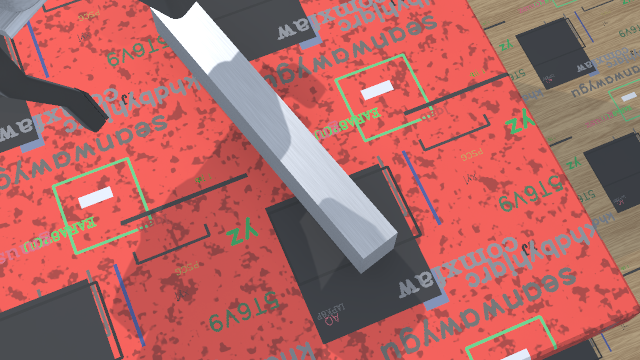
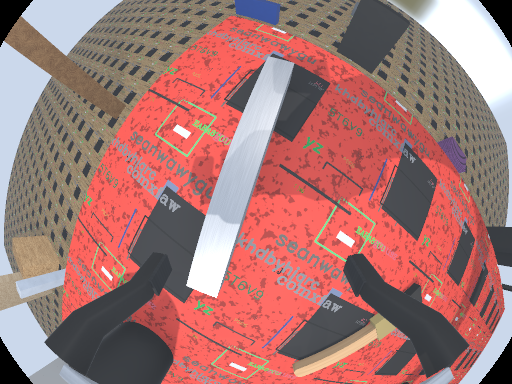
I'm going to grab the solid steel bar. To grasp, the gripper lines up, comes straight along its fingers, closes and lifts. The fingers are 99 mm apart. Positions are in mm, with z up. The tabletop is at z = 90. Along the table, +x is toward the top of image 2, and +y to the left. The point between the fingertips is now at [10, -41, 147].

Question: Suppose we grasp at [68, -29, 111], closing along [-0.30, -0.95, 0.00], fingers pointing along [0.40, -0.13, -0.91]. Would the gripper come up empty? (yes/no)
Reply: no
